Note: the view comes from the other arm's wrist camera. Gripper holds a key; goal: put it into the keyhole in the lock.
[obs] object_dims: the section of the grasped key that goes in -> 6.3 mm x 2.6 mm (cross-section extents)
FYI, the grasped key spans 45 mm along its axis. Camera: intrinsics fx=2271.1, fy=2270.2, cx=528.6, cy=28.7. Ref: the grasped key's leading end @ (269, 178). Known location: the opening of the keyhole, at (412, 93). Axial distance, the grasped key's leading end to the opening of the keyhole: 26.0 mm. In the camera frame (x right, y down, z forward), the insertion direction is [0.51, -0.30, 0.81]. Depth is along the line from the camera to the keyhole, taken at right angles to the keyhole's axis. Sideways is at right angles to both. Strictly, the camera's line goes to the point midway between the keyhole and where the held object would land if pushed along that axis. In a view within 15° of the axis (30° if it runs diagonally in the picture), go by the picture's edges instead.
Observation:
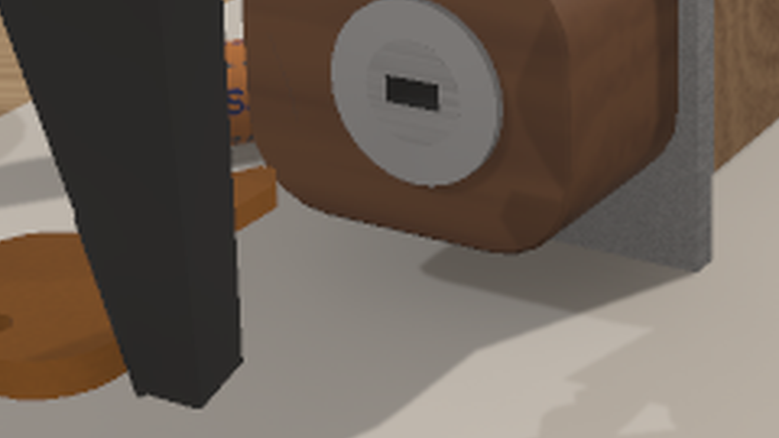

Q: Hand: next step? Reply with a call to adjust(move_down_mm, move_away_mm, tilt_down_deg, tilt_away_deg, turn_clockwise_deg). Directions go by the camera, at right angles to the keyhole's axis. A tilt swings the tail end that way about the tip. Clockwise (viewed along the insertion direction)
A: adjust(-0.1, -0.2, 0, 0, 0)
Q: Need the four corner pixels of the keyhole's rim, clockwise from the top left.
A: (385, 74), (438, 84), (439, 112), (386, 101)
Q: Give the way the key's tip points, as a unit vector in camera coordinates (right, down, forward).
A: [0.50, -0.30, 0.81]
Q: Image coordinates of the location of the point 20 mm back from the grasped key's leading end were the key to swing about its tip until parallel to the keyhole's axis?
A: (140, 254)
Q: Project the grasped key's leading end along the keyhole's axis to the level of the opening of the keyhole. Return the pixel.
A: (412, 94)
